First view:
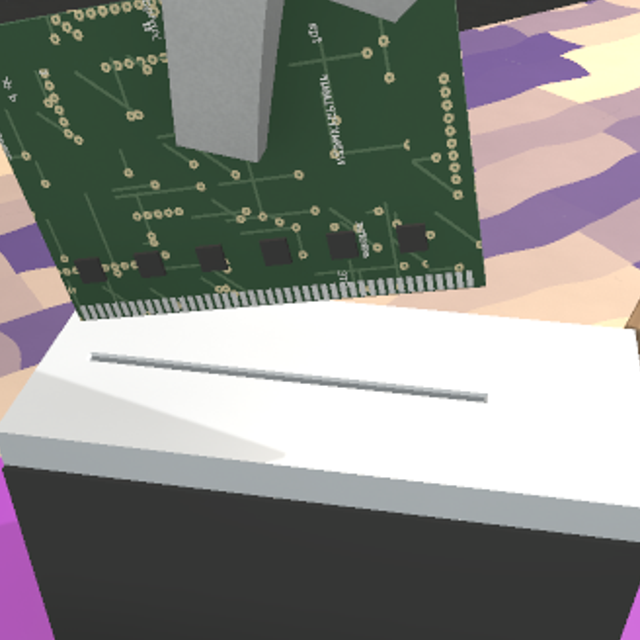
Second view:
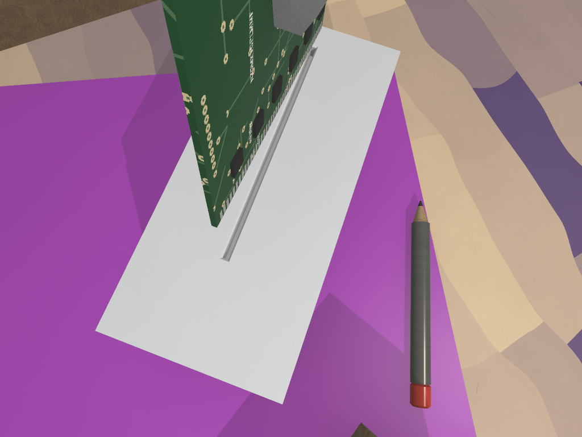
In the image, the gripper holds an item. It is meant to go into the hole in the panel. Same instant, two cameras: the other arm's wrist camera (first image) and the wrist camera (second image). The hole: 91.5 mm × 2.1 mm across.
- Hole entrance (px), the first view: (282, 376)
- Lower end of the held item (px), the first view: (271, 303)
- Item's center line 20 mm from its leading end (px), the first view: (247, 218)
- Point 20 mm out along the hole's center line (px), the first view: (280, 301)
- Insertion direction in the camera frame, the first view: [-0.01, 0.75, 0.66]
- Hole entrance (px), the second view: (273, 142)
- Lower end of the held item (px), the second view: (276, 109)
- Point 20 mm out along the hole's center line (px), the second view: (272, 112)
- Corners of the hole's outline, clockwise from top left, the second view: (309, 48), (314, 50), (230, 254), (224, 252)
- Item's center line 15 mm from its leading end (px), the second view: (278, 71)
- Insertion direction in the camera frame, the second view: [-0.03, 0.28, 0.96]
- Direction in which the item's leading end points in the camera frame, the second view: [-0.08, 0.47, 0.88]
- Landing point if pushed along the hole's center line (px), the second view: (276, 138)
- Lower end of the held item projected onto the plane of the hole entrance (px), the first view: (274, 374)

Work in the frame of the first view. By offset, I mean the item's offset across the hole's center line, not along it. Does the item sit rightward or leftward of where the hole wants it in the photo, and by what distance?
Leftward, 1.9 mm

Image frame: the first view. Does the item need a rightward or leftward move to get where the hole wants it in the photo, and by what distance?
Rightward, 1.9 mm

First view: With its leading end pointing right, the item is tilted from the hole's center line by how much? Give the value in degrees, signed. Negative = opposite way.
12

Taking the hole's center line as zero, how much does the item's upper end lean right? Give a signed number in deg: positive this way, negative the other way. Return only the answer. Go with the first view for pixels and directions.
-12

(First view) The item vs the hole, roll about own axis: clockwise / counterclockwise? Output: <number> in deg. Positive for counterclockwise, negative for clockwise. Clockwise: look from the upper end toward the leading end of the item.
-1

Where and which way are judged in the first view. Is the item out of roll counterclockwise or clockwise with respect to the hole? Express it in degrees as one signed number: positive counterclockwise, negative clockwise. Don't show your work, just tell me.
-1

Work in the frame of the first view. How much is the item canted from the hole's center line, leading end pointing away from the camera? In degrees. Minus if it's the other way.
-2

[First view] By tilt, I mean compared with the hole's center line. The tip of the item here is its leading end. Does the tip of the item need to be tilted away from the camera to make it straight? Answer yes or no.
yes

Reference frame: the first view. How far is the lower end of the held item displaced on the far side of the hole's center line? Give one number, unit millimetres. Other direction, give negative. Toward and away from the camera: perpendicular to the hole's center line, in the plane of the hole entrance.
0.9
